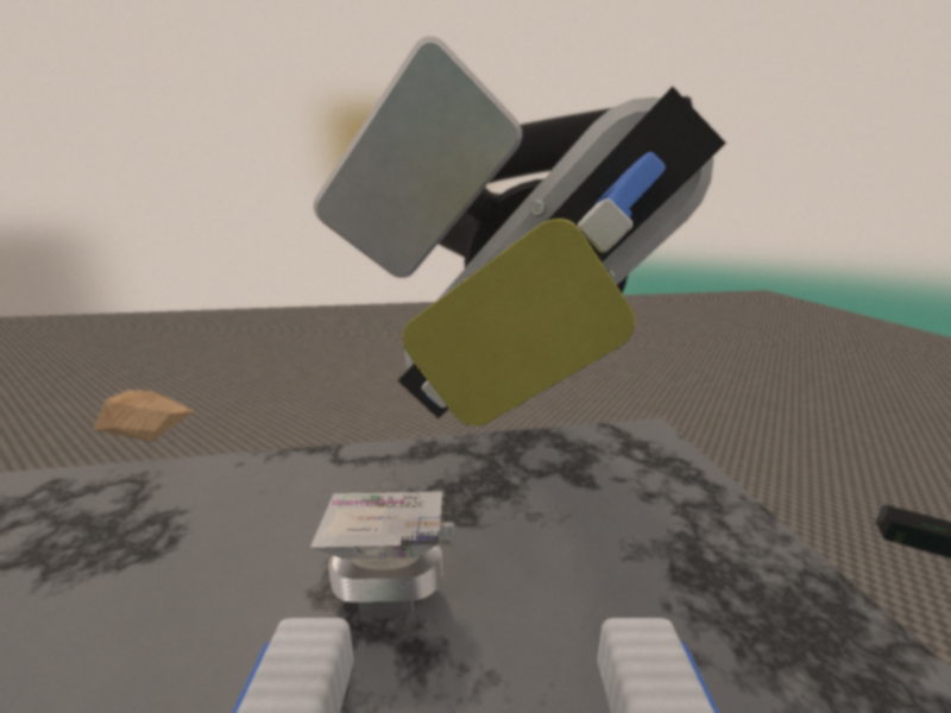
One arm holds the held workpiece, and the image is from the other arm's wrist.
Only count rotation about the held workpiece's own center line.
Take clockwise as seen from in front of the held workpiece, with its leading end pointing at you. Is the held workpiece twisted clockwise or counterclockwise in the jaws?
clockwise

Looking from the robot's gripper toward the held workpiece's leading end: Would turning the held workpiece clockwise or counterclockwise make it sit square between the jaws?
clockwise
